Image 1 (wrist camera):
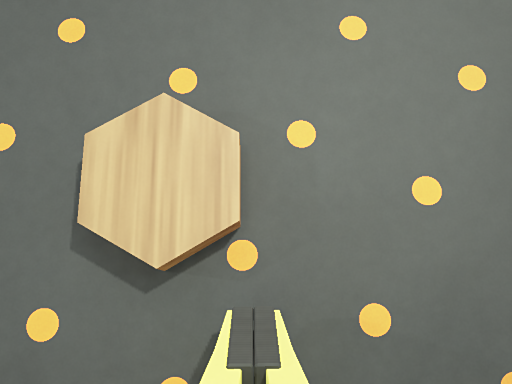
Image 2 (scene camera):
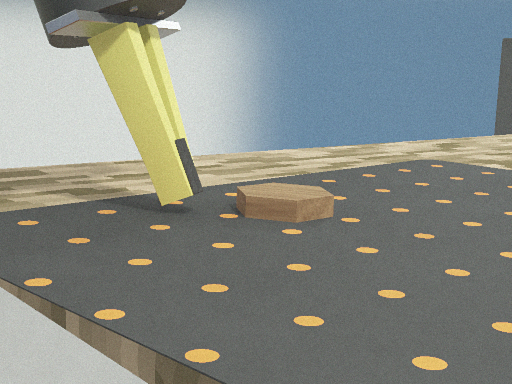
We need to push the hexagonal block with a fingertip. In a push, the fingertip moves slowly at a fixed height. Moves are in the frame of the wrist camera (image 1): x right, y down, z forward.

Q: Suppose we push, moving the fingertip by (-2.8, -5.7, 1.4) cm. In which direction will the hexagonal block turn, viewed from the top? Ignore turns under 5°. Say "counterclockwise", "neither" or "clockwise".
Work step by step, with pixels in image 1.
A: The push goes from (253, 341) to (173, 164).
In image 1, it goes mostly up.
The center of mass is at (164, 181).
The push's line passes right of the center of mass.
Pushing up, right of the center of mass, turns it counterclockwise.
Answer: counterclockwise

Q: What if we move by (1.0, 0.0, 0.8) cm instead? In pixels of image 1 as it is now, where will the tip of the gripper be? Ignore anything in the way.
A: (282, 333)

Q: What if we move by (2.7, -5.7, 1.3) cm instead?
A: (330, 164)

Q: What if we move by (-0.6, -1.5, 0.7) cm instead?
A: (234, 289)
